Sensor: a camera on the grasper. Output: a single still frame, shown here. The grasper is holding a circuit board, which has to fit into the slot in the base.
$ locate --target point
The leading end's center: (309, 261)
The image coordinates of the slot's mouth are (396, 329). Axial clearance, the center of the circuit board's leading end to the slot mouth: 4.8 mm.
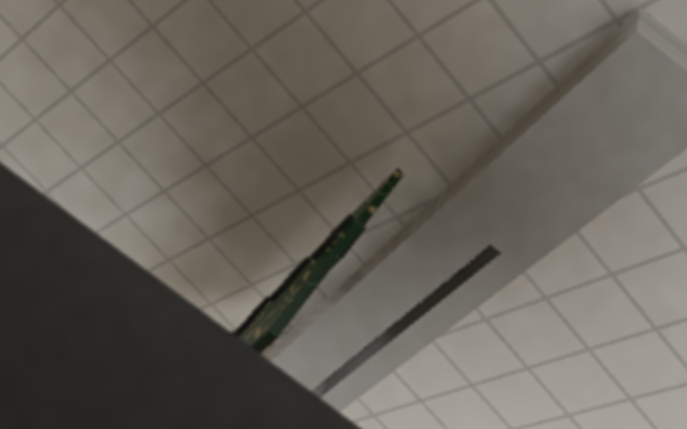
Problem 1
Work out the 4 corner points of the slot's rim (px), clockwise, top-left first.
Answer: (311, 390), (489, 244), (501, 253), (320, 397)

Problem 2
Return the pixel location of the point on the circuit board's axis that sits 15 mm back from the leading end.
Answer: (269, 311)

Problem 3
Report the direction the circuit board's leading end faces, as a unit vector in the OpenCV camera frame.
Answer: [0.46, -0.45, 0.76]

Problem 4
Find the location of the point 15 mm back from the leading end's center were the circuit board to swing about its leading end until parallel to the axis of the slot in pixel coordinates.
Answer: (279, 319)

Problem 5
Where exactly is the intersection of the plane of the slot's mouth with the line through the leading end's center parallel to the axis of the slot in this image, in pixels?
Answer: (318, 244)

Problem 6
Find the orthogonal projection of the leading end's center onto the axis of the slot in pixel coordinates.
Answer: (389, 347)

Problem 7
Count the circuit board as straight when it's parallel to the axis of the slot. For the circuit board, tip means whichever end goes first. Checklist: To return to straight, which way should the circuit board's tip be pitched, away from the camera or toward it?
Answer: The tip should be pitched 2° toward the camera.

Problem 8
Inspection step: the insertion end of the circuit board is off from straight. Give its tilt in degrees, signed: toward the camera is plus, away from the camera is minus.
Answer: -2°

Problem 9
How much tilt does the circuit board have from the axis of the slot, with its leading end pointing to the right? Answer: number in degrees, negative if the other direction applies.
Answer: 8

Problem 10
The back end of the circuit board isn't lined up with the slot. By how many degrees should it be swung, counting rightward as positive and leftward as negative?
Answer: +8°

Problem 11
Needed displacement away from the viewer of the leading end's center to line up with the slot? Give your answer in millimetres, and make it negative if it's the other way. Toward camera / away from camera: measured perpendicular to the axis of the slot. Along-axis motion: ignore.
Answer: 11.8

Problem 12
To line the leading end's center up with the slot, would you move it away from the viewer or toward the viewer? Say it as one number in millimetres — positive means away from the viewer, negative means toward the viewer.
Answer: 11.8

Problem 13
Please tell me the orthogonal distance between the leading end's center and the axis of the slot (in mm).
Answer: 23.1 mm
